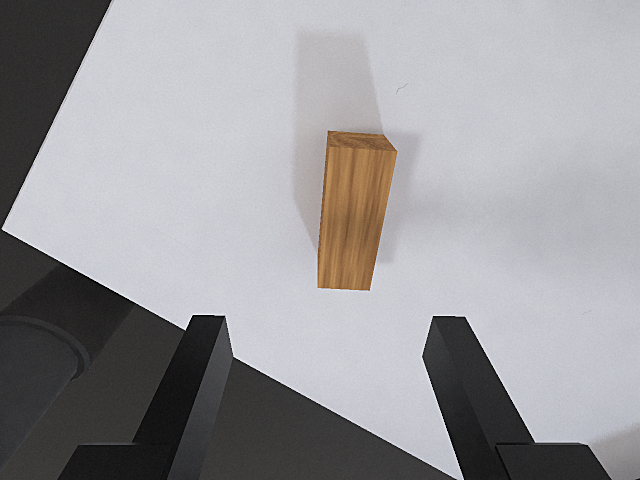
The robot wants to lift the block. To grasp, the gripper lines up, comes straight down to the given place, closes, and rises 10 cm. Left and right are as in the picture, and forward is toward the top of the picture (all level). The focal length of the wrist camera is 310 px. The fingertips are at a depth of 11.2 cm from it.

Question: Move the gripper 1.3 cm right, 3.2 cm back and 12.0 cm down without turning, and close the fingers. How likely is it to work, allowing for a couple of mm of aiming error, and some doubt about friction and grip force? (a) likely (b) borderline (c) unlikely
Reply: a

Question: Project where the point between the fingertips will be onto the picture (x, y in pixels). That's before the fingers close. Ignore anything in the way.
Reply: (341, 239)
